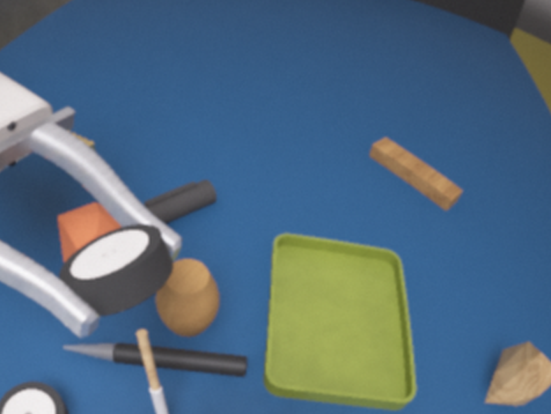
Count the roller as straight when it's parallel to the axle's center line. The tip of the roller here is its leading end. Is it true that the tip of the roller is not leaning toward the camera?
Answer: No
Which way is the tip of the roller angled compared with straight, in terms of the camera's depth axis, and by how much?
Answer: Toward the camera, 10°
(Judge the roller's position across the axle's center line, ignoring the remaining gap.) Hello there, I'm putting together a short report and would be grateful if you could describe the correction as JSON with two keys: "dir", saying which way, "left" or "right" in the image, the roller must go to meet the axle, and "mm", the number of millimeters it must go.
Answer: {"dir": "right", "mm": 2.2}
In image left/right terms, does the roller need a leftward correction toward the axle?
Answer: No
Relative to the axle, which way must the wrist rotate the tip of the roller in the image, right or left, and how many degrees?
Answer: Left, 10 degrees
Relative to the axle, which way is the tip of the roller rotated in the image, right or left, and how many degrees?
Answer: Right, 10 degrees
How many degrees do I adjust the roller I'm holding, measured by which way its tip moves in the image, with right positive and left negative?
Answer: -10°
